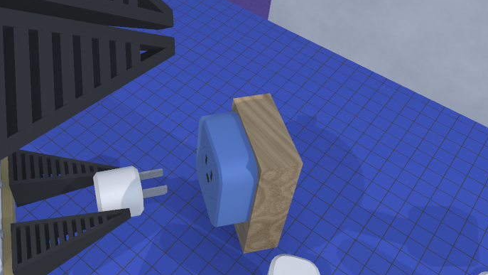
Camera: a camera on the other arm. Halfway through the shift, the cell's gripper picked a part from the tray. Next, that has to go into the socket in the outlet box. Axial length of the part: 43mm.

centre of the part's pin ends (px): [164, 185]
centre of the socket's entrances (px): [208, 172]
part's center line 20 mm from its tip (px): [133, 191]
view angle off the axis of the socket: 79°
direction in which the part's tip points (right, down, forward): [0.97, -0.15, 0.18]
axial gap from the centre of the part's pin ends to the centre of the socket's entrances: 29 mm
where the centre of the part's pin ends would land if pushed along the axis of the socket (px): [209, 177]
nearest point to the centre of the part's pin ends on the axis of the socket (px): [164, 179]
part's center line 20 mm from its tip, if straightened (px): [133, 190]
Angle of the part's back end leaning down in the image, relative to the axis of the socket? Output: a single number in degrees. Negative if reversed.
1
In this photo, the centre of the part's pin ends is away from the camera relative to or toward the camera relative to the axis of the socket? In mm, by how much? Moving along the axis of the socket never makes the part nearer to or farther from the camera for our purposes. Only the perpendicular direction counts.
Hard to tell from this view: probably between 5 mm toward and 9 mm away. A closer look or another angle would help.
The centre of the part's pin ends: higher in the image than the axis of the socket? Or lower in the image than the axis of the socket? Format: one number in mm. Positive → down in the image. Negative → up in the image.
3
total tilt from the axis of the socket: 1°
